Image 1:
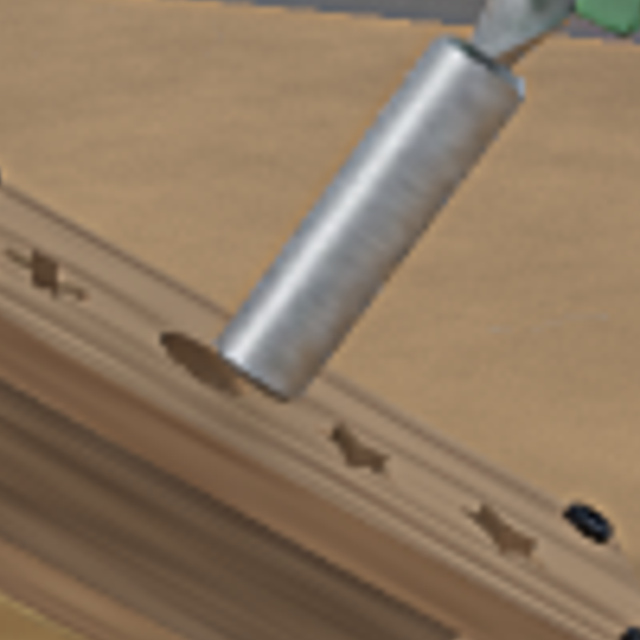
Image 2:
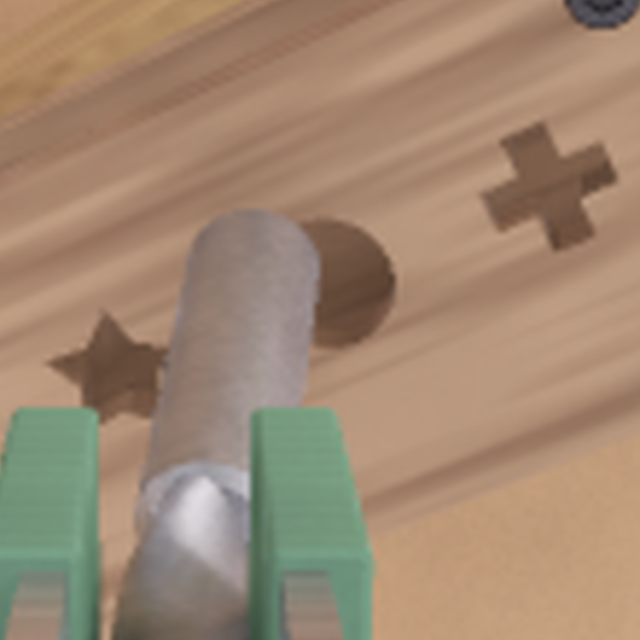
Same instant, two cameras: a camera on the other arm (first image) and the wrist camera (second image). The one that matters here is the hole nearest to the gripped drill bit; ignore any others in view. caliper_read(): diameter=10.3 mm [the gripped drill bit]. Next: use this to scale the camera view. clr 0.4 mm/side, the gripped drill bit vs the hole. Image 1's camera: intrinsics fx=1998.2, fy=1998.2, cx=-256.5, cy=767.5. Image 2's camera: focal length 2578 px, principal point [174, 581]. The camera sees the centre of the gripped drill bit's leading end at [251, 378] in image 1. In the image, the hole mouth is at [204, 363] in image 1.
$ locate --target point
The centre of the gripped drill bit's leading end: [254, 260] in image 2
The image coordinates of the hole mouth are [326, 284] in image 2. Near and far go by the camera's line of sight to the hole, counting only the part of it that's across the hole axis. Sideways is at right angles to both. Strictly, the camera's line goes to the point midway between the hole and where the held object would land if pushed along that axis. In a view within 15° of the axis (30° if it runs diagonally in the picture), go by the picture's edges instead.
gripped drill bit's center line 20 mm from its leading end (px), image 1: [376, 208]
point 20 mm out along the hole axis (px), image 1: [321, 199]
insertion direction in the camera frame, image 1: [-0.45, 0.70, 0.55]
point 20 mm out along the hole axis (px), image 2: [302, 386]
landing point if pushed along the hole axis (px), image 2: [258, 248]
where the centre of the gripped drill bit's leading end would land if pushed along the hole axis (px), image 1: [236, 399]
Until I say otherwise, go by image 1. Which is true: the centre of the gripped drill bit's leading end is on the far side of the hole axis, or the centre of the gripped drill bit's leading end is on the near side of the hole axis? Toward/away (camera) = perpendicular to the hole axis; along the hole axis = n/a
near side
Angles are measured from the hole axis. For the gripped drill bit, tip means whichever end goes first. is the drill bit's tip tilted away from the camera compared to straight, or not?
no
